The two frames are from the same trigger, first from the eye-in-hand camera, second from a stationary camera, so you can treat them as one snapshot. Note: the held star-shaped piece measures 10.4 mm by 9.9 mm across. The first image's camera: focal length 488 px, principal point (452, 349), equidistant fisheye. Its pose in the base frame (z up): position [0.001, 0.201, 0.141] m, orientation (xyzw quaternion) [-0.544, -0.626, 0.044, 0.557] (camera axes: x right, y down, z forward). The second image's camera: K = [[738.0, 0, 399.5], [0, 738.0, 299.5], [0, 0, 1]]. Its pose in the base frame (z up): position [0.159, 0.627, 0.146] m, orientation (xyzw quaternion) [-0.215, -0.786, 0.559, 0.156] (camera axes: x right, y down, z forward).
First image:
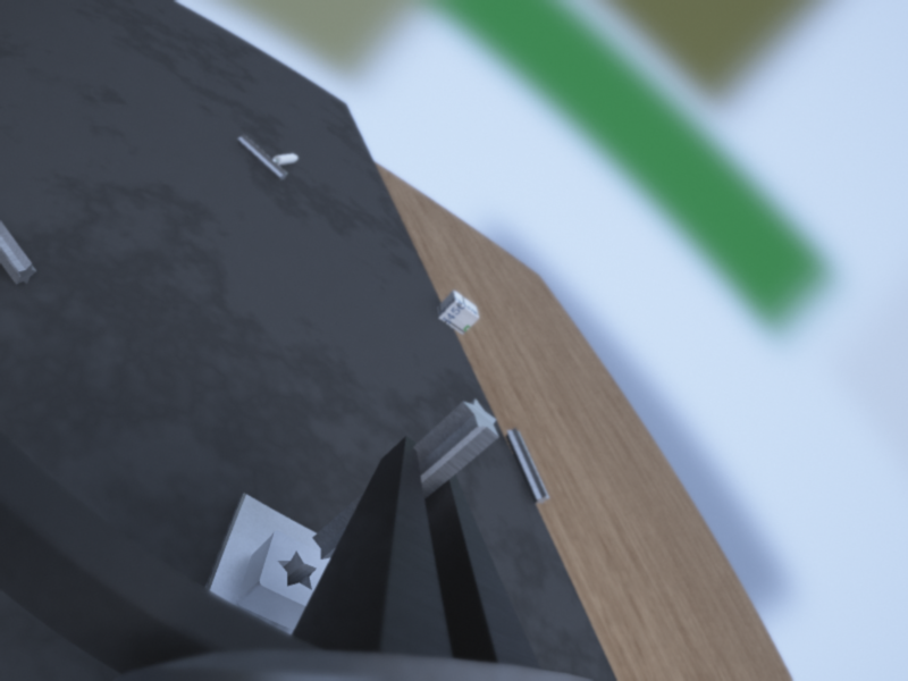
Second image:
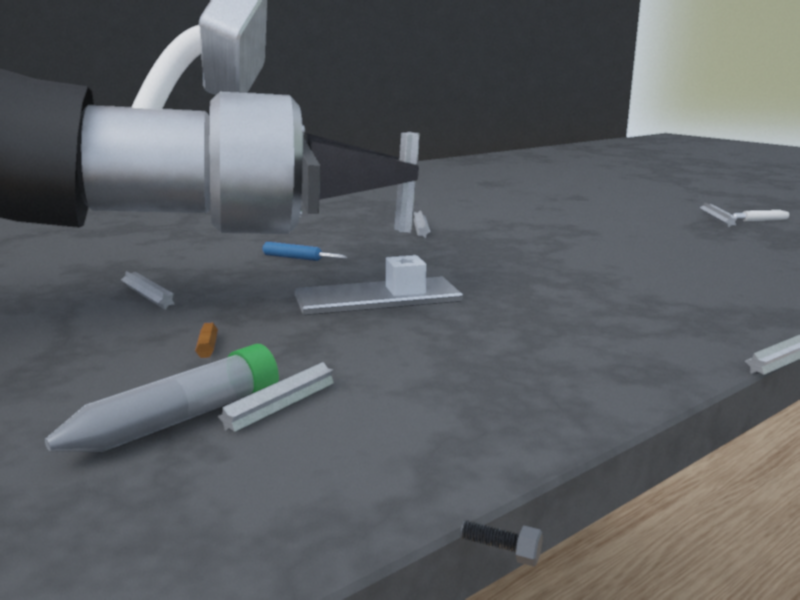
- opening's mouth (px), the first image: (298, 571)
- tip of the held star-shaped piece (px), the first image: (329, 548)
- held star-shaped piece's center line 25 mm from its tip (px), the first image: (387, 499)
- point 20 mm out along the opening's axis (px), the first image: (332, 542)
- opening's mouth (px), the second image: (405, 261)
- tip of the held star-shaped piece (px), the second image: (403, 230)
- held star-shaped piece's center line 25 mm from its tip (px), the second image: (406, 188)
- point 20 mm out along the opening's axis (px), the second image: (405, 228)
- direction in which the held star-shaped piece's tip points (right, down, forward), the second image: [-0.08, 0.94, 0.34]
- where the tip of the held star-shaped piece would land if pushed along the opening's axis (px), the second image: (403, 261)
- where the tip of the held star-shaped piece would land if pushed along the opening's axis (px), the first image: (296, 574)
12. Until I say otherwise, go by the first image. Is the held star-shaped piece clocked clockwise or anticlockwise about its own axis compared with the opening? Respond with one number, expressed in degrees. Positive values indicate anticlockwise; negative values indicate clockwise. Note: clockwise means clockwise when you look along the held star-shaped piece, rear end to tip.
-3
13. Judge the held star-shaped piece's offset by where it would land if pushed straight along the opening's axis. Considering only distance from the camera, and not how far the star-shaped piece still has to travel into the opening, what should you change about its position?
Move it farther from the camera
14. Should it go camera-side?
No.
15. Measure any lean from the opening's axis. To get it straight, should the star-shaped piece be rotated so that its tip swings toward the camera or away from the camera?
Away from the camera
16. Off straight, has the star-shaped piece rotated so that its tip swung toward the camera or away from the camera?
Toward the camera
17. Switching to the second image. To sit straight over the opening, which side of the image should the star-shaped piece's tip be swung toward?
Right
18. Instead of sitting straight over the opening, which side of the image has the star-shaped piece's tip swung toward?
Left
